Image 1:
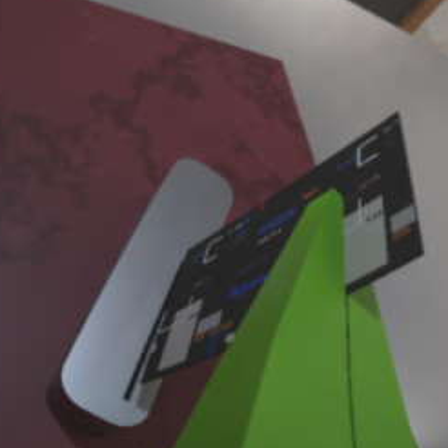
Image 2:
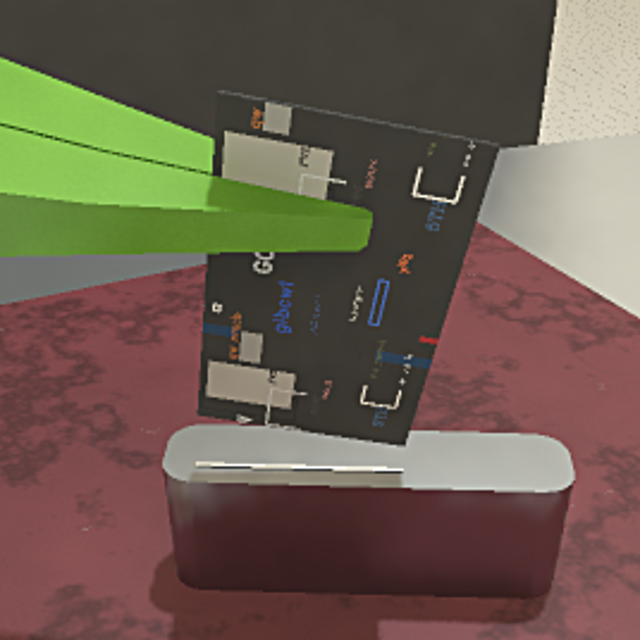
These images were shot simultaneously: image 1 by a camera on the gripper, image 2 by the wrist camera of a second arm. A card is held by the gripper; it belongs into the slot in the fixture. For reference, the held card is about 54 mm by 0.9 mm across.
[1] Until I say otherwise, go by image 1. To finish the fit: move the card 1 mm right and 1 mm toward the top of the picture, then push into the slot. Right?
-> No. That move goes the wrong way. Swing the card's rear end 15° left and 7° toward the bottom of the picture, pivoting on its leading end. Move the card 1 mm right and 1 mm toward the bottom of the picture. Then guide it straight in.
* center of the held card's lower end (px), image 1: (166, 310)
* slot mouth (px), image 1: (156, 325)
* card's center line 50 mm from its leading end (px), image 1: (287, 242)
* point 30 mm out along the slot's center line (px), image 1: (192, 292)
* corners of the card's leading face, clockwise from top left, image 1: (186, 252), (188, 254), (143, 380), (140, 379)
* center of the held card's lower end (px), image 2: (302, 430)
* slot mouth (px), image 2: (299, 468)
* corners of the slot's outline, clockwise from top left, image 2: (200, 463), (398, 469), (398, 472), (199, 466)
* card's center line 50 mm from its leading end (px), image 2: (332, 273)
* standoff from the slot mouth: 11 mm
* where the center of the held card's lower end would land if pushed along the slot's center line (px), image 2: (302, 465)
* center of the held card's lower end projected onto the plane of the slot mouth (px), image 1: (154, 321)
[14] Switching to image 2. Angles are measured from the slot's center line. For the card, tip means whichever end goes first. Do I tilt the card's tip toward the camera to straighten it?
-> Yes.
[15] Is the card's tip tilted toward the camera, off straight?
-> No.
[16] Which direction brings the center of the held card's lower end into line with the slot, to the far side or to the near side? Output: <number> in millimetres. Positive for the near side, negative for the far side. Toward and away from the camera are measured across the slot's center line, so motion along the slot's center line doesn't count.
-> +1
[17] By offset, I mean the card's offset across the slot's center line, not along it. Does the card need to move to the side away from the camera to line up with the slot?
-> No
